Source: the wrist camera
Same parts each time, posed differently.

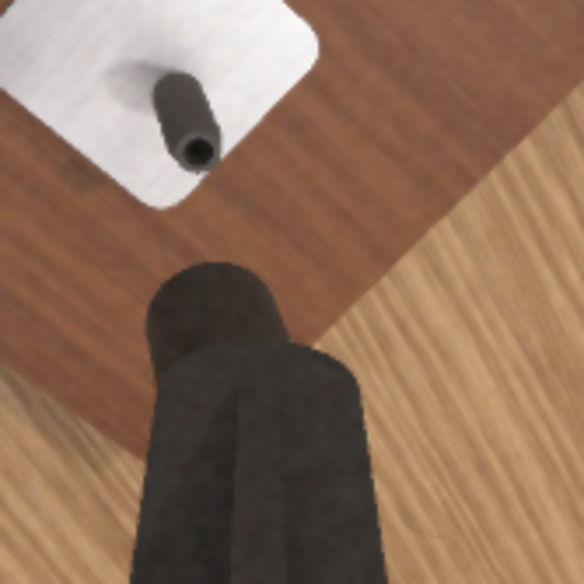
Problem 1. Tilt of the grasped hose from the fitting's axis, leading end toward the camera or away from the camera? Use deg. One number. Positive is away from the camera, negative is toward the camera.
0
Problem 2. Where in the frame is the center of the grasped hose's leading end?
(211, 320)
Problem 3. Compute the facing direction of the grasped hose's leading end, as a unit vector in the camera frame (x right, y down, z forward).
[-0.18, -0.38, 0.91]

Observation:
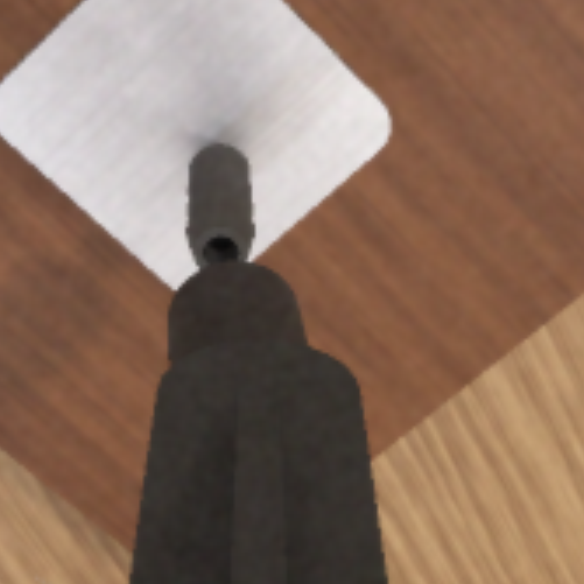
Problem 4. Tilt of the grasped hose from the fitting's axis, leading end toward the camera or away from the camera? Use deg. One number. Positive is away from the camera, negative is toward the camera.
0
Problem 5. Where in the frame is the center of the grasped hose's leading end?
(233, 319)
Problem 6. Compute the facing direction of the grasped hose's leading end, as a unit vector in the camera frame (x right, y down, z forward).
[-0.09, -0.38, 0.92]
